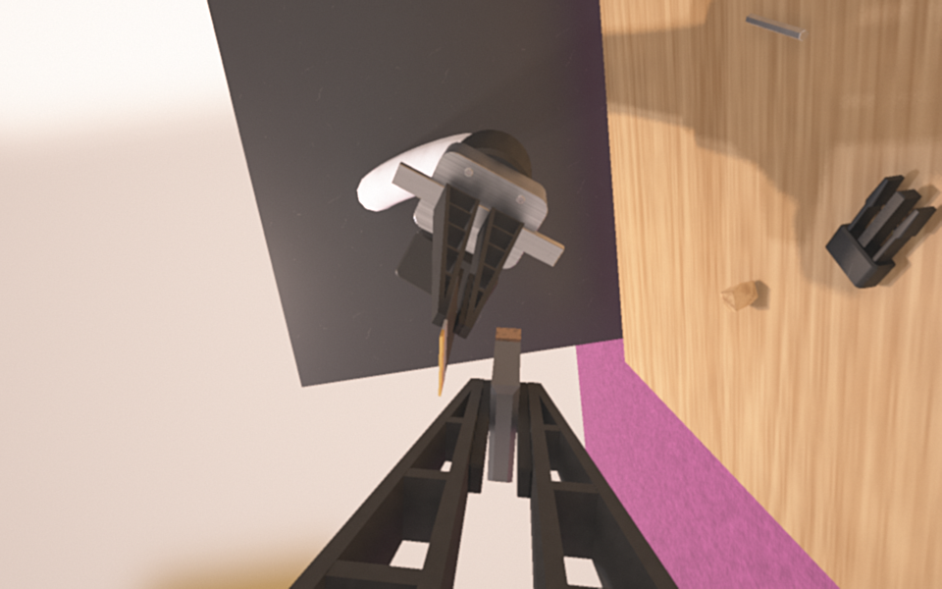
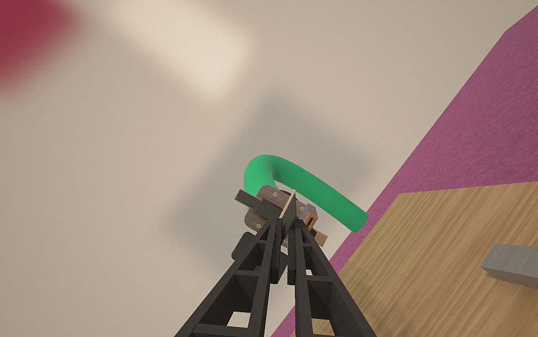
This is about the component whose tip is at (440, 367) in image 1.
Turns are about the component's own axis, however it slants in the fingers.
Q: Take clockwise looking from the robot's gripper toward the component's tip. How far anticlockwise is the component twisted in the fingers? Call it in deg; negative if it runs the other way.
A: -23.5
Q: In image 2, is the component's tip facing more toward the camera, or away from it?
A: Away
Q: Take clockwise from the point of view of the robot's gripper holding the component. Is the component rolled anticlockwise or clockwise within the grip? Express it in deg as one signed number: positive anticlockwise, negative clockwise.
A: -23.5
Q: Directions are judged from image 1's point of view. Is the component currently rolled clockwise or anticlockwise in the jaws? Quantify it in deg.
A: Anticlockwise, 23.5 degrees
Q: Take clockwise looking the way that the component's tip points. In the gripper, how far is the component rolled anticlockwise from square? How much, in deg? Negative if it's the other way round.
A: -23.5
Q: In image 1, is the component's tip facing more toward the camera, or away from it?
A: Toward
